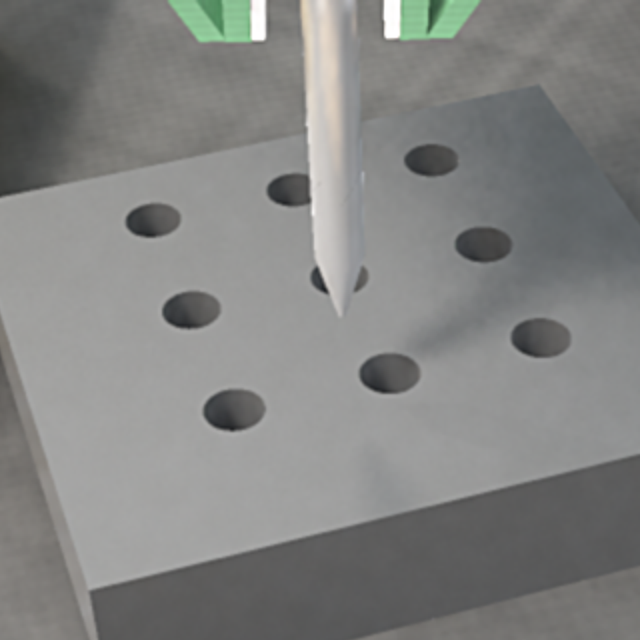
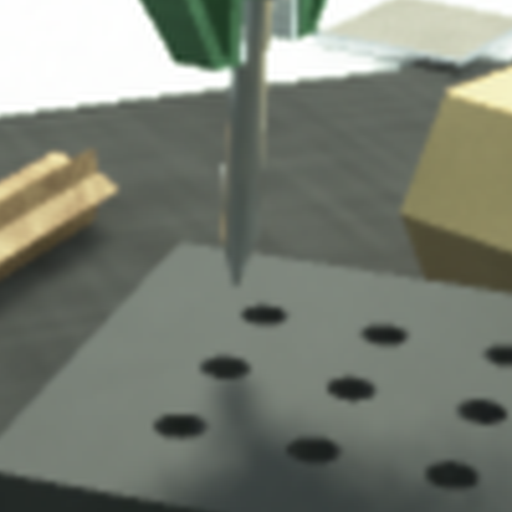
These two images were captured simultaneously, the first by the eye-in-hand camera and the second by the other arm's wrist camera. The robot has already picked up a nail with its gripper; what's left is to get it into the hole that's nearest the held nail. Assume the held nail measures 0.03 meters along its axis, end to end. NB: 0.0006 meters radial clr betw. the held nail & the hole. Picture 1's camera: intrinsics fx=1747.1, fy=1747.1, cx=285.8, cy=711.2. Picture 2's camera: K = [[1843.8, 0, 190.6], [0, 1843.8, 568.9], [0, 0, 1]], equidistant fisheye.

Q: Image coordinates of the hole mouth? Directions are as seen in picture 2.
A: (225, 367)

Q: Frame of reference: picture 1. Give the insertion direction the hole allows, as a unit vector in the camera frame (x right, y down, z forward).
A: [0.04, 0.62, 0.79]

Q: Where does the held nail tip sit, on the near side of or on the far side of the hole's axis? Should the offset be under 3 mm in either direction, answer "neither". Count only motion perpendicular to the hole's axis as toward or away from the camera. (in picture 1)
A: neither

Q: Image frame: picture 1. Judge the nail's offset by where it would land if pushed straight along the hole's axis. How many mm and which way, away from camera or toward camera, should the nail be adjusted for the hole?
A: 2 mm away from the camera.

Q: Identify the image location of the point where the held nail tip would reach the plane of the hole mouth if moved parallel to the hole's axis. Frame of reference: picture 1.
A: (343, 387)

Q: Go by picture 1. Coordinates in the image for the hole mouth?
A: (389, 373)

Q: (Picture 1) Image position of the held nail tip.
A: (342, 315)

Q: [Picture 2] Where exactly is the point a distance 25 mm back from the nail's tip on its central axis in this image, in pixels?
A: (251, 33)

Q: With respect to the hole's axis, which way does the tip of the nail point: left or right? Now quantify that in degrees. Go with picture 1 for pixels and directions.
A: Right, 1°

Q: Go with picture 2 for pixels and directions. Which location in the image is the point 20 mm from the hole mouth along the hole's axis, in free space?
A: (228, 170)

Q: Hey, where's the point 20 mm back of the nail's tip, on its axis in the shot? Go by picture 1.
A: (331, 63)

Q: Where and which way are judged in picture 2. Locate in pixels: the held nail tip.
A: (236, 285)

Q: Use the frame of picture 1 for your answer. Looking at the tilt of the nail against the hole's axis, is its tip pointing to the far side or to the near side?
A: Near side

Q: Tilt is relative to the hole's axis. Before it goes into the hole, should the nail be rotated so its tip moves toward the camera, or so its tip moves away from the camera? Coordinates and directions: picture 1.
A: It should be rotated so its tip moves away from the camera.

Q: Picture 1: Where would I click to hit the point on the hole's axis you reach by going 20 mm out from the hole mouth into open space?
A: (392, 146)

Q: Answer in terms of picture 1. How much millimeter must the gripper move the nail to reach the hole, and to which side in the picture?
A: 4 mm to the right

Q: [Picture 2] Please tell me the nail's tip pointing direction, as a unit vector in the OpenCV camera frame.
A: [-0.04, 0.84, 0.54]

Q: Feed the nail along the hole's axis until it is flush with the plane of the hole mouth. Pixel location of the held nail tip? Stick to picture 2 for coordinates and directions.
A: (234, 350)
